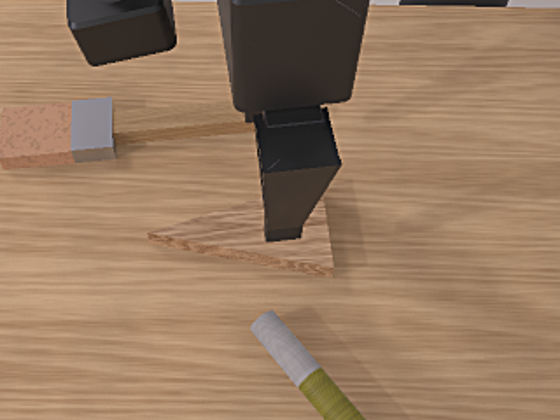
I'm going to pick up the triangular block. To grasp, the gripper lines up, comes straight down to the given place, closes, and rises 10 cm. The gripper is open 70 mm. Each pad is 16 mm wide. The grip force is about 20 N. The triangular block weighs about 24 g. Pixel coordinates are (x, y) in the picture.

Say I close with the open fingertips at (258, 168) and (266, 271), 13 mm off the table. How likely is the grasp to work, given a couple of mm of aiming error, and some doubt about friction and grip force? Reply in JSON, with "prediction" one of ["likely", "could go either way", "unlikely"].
{"prediction": "could go either way"}
